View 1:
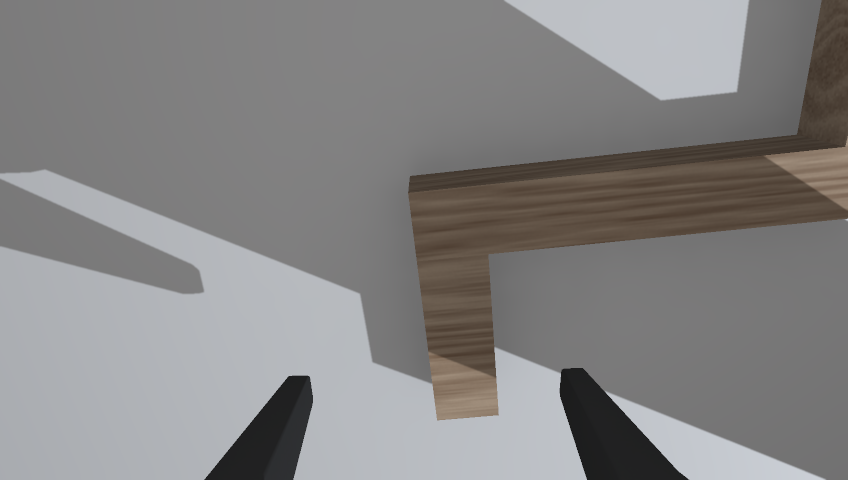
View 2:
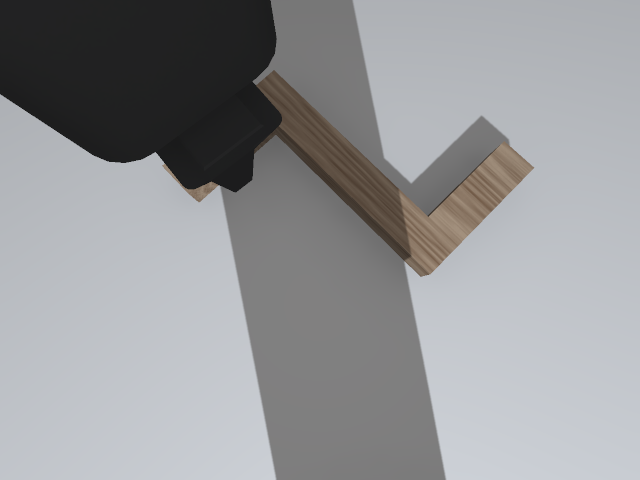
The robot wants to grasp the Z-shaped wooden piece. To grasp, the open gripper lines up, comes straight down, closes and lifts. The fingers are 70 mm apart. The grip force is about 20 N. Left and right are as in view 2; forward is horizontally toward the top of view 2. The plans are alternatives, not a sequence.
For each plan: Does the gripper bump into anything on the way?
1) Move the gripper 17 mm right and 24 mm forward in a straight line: No
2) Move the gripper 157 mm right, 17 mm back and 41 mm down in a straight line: Yes
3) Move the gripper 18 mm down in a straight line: No
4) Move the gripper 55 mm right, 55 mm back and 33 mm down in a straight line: Yes
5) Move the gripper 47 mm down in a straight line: Yes
